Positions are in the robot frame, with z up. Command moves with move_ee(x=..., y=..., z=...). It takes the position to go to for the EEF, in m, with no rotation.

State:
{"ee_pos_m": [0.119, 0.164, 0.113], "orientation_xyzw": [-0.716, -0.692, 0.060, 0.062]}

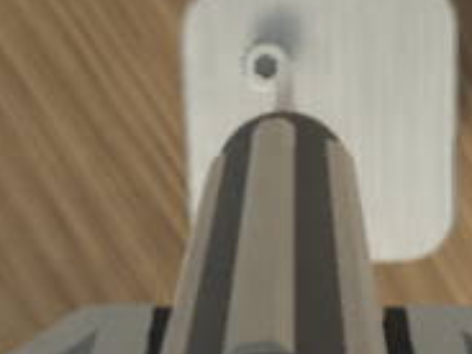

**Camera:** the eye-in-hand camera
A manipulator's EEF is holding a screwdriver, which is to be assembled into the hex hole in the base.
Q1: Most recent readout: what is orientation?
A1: [-0.716, -0.692, 0.060, 0.062]
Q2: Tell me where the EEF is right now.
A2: [0.119, 0.164, 0.113]
